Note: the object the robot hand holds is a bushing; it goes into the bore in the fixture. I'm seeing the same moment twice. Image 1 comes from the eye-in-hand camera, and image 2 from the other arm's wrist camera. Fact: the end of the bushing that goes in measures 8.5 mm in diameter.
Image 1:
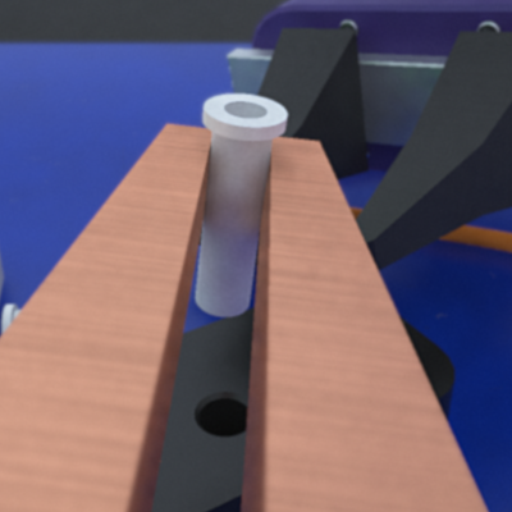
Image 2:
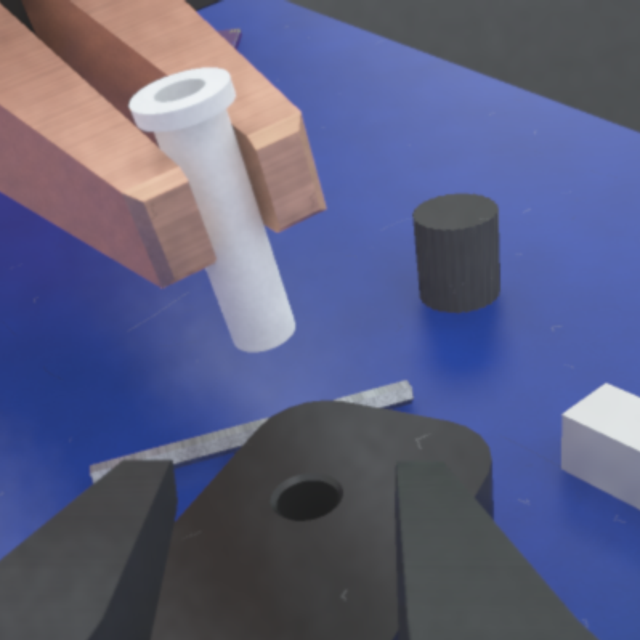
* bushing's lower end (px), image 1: (222, 299)
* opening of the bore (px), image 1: (225, 413)
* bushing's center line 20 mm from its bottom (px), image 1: (235, 188)
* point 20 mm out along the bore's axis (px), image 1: (222, 323)
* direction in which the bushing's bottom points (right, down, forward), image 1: [-0.08, 0.88, 0.48]
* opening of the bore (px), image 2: (306, 496)
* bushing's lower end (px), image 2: (264, 332)
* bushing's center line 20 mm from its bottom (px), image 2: (215, 193)
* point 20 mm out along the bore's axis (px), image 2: (284, 384)
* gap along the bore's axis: 27 mm
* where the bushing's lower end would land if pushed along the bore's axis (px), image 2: (296, 487)
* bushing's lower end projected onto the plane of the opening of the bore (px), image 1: (225, 425)

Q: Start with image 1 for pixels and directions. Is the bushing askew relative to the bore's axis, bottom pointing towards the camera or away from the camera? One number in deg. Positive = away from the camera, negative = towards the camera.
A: 1

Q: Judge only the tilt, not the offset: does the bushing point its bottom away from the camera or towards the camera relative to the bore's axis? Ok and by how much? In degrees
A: away, 1 degree

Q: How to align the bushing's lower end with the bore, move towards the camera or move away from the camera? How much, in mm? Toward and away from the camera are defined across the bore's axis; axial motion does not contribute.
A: away, 3 mm

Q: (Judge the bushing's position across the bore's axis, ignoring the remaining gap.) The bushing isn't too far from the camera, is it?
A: No, it isn't.

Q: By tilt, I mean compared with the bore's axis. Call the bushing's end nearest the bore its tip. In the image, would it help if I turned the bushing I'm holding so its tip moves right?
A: Yes

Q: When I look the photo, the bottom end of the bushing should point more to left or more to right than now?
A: right
